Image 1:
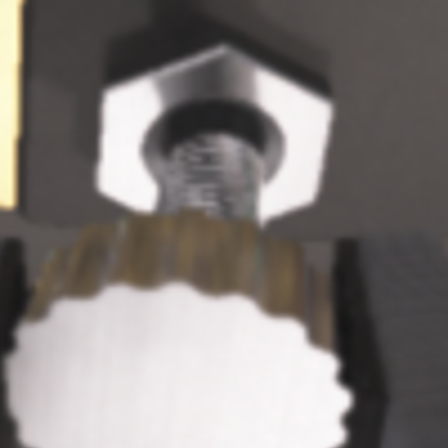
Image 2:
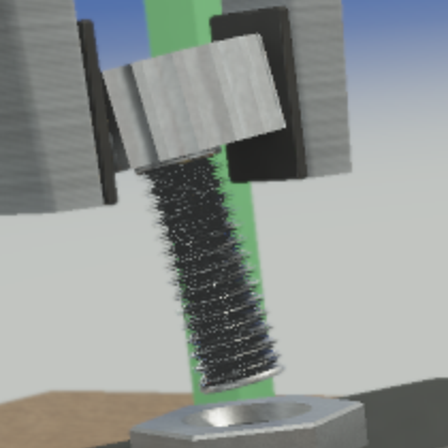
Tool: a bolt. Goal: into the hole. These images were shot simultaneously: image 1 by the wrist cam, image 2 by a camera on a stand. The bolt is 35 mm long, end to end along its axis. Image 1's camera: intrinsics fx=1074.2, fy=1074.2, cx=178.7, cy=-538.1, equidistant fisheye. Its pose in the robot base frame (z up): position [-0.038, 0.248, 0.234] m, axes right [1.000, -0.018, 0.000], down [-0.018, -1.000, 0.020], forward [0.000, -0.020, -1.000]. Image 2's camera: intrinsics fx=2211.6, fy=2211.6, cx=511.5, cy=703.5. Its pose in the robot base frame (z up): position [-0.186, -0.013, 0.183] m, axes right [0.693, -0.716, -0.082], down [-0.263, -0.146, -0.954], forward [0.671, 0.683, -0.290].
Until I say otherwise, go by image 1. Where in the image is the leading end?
[214, 173]
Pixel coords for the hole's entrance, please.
[213, 151]
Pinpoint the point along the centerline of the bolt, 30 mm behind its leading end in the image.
[178, 369]
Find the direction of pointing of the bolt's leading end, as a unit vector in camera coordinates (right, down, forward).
[0.11, 0.11, 0.99]
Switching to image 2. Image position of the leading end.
[243, 382]
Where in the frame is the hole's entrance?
[246, 414]
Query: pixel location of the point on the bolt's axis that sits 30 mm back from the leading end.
[162, 106]
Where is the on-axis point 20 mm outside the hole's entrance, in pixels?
[225, 228]
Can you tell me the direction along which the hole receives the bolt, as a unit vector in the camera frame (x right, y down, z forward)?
[0.08, 0.95, 0.29]
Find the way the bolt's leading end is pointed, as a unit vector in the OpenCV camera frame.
[0.25, 0.93, 0.27]
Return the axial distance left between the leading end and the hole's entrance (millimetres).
3.5 mm
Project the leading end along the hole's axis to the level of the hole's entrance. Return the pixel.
[247, 414]
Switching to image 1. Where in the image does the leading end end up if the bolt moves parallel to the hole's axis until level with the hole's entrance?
[213, 152]
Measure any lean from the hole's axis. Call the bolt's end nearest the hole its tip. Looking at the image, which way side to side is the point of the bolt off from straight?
Right
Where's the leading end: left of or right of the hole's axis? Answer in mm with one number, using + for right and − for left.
0.0
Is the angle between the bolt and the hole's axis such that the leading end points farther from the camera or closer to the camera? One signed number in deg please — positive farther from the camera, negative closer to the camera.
8
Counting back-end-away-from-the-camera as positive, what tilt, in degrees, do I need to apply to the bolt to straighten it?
8 degrees
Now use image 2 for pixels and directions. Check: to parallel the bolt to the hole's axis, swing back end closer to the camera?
yes
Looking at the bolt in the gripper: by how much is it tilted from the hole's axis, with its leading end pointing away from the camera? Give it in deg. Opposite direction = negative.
-2
